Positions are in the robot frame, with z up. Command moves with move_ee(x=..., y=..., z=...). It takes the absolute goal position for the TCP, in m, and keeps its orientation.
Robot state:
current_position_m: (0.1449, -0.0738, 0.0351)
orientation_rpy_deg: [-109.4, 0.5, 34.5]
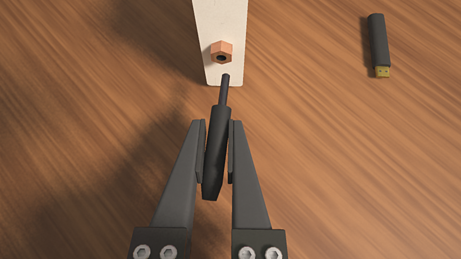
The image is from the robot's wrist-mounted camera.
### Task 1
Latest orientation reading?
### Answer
[-109.4, 0.5, 34.5]
